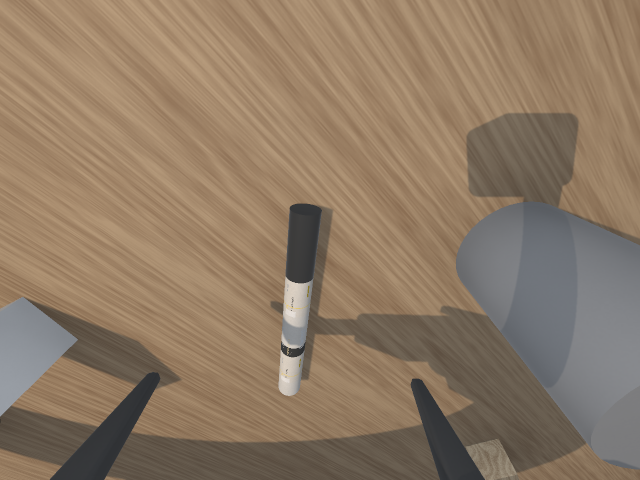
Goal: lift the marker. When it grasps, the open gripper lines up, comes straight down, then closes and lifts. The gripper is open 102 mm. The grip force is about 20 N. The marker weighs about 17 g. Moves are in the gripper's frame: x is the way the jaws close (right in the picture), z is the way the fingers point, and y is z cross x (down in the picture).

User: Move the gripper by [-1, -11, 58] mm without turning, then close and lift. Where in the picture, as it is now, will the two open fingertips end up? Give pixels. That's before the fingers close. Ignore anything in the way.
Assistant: [207, 271] and [383, 276]

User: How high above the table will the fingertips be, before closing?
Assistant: 6 mm

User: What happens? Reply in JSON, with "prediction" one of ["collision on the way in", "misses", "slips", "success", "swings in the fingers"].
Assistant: {"prediction": "success"}

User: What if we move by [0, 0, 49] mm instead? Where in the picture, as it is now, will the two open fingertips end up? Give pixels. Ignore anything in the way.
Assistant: [205, 296] and [385, 301]

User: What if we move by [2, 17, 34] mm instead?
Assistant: [203, 339] and [390, 344]

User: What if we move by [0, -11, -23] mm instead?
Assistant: [109, 422] and [441, 429]

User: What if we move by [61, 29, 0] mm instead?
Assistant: [308, 419] and [529, 424]

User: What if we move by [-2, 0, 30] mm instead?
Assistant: [187, 321] and [390, 327]

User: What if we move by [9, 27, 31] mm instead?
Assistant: [217, 355] and [401, 360]

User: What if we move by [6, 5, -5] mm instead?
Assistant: [171, 396] and [428, 402]
